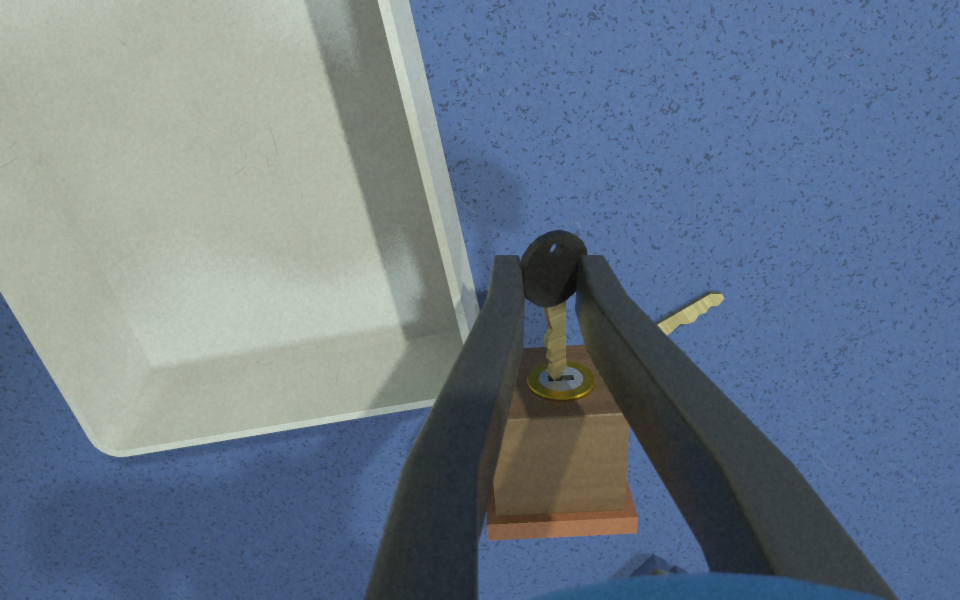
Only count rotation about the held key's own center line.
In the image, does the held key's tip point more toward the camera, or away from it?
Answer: Away
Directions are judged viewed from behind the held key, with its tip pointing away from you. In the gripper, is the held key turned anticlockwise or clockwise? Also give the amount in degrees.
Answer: Anticlockwise, 31°
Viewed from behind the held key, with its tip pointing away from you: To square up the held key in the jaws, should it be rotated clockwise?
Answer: Yes
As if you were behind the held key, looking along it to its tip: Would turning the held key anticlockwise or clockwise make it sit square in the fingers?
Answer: Clockwise
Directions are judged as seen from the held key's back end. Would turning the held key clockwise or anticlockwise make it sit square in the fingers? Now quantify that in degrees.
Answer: Clockwise, 31°
